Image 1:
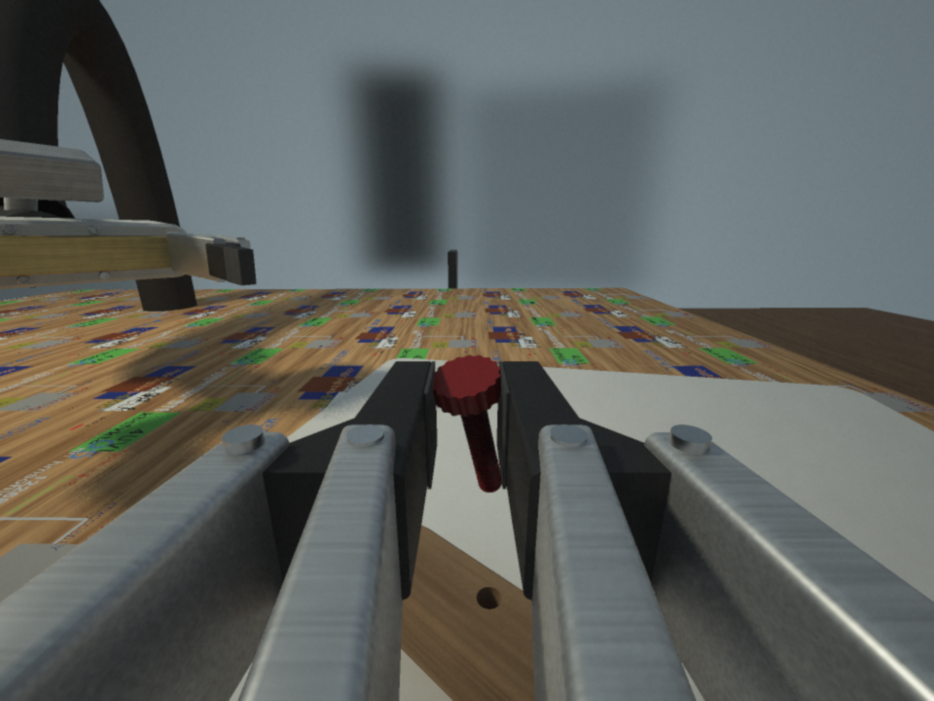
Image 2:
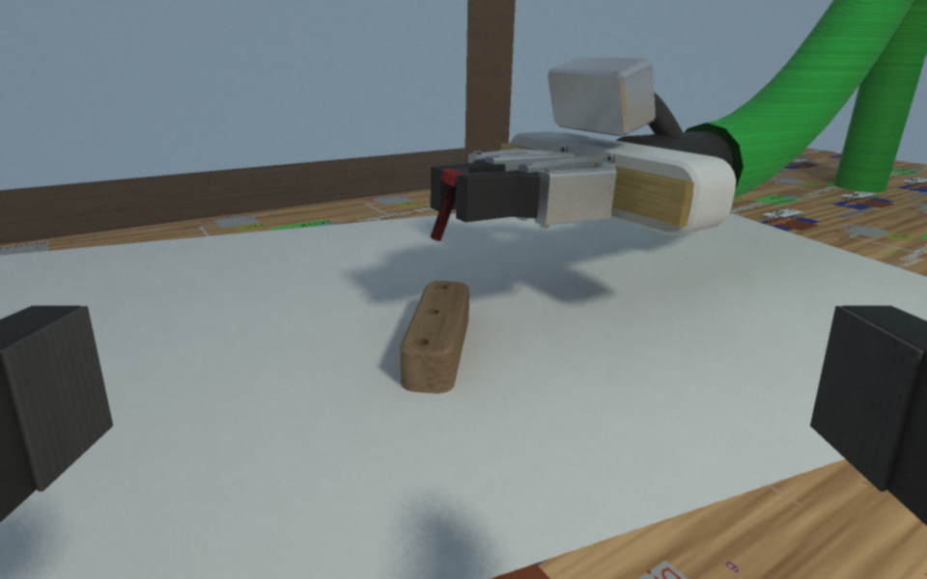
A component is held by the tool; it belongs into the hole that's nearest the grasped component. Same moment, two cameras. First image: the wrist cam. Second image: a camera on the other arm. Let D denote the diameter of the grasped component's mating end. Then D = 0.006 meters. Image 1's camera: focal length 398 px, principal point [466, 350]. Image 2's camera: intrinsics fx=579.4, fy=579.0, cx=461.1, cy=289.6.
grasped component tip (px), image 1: [490, 483]
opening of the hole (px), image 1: [489, 597]
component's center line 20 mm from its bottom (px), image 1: [476, 422]
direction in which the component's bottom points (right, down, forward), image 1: [0.19, 0.83, 0.52]
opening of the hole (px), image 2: [432, 311]
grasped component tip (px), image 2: [435, 238]
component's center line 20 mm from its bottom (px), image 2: [449, 200]
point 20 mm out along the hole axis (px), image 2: [431, 274]
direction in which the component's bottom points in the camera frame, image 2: [-0.33, 0.87, 0.37]
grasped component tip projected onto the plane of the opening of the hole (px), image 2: [435, 310]
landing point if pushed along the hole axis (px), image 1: [489, 604]

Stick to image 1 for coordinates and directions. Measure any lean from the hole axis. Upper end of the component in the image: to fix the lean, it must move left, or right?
right

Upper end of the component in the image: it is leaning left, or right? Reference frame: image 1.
left

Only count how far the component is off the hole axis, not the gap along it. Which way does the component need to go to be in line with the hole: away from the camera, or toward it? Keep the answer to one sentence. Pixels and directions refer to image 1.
It needs to go away from the camera.

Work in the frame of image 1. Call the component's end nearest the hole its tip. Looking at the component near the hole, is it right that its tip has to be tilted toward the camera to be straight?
Yes

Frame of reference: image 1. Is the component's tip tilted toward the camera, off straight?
No.
